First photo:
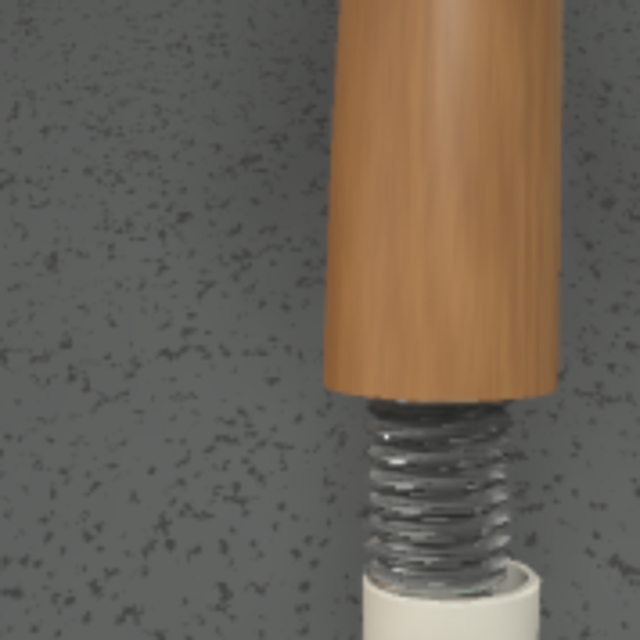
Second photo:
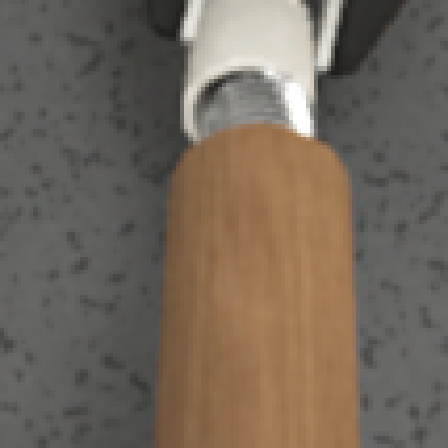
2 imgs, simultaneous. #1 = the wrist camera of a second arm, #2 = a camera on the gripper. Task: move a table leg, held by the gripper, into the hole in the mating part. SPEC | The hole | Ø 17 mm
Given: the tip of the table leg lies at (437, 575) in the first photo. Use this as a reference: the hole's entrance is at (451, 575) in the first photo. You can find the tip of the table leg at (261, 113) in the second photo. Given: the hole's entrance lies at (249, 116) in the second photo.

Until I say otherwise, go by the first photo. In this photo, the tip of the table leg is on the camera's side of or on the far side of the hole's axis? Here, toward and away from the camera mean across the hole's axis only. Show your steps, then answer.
The first photo: tip at (437, 575), hole at (451, 575)
The second photo: tip at (261, 113), hole at (249, 116)
Let g be the gap along the axis, d the offset away from the first photo's camera, and s the offset to the right in the first photo
s ≈ -1.6 mm
In the first photo it looks 0.0 mm out along the axis: 0.96 g + 0.29 d = 0.0
In the second photo it looks -0.5 mm out along the axis: 0.57 g + 0.81 d - 0.17 s = -0.5
Solving: g = 0.4 mm, d = -1.2 mm
Answer: camera's side
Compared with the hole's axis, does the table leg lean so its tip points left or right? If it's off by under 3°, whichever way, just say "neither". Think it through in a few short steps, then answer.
Tip at (437, 575)
50 mm back along its center line: (447, 107)
If it were straight, that would be at (444, 109)
The difference has a component of 2.9 px right
At about 9.86 px/mm, that's 2.9 / 9.86 = 0.3 mm
Its tail end leans asin(0.3 / 50) = 0° that way
Answer: neither
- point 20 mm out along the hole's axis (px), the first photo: (454, 395)
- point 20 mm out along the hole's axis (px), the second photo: (246, 199)
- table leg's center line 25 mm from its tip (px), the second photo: (259, 215)
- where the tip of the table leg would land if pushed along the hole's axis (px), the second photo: (261, 112)
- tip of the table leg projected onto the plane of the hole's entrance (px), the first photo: (437, 578)
